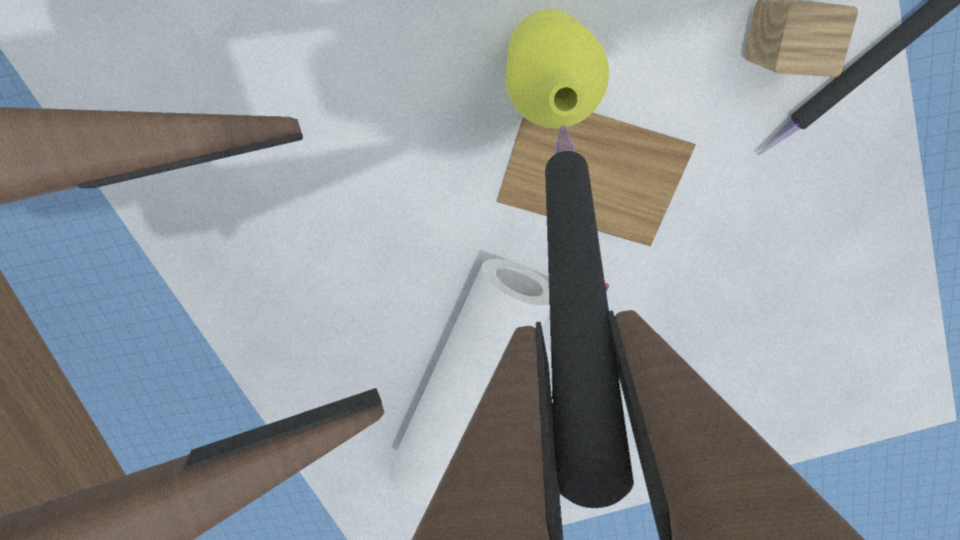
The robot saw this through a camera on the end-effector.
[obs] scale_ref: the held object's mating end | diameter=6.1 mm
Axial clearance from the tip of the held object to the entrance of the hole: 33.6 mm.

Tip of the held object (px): [562, 127]
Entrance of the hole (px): [565, 99]
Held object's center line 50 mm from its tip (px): [573, 250]
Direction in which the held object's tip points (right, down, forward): [0.06, -0.61, 0.79]
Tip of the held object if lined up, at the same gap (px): [575, 126]
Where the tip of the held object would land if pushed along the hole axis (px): [554, 99]
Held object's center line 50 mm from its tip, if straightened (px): [583, 196]
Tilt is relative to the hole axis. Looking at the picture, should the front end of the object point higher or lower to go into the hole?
lower
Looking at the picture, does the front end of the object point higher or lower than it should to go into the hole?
higher
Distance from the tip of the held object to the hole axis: 3.0 mm
